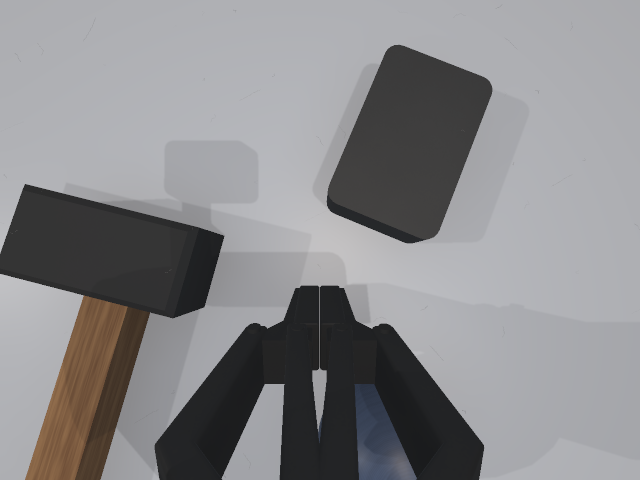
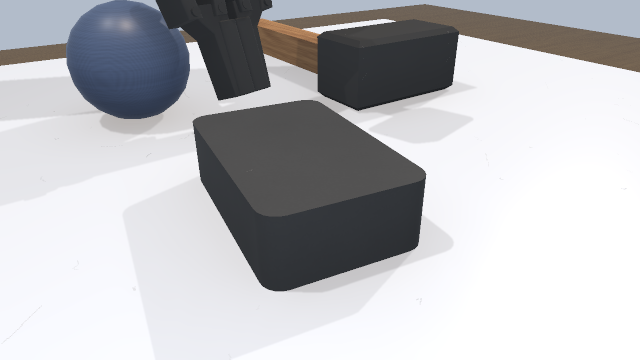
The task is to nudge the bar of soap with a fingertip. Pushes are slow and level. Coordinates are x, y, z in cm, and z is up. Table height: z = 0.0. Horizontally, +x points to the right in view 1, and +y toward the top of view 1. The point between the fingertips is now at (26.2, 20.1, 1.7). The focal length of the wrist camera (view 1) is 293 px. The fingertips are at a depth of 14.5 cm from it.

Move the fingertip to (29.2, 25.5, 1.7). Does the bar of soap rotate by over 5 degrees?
No

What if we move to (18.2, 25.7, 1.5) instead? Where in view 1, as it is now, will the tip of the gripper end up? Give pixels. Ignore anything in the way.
(164, 195)

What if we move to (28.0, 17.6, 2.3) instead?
(358, 361)

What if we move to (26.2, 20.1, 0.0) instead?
(319, 300)
